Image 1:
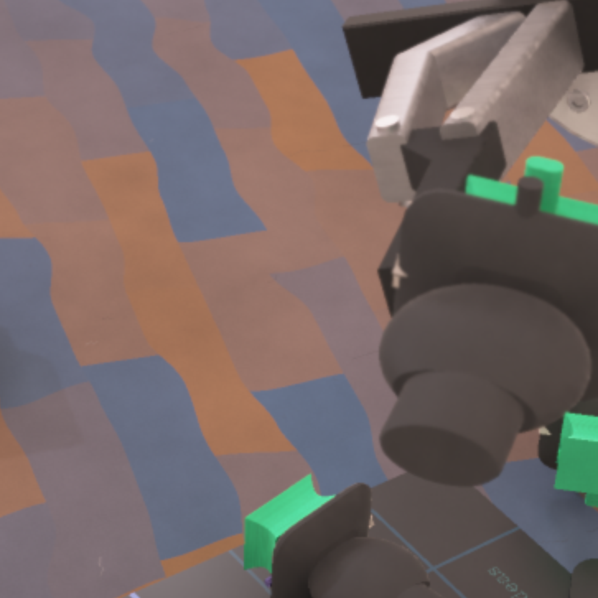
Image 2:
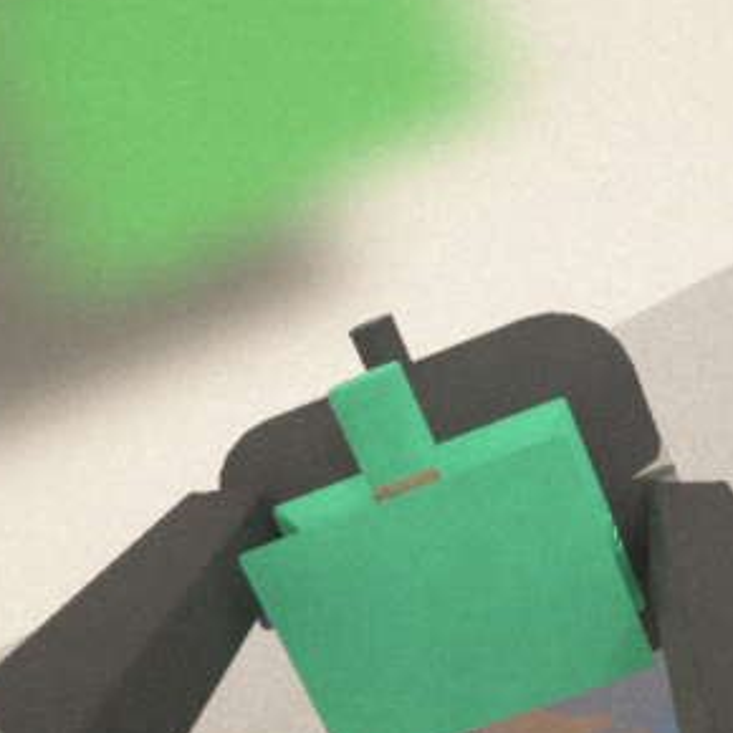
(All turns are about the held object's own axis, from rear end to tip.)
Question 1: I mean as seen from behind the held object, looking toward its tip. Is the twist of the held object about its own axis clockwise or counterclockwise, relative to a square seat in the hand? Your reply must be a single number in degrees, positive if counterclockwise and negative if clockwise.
20
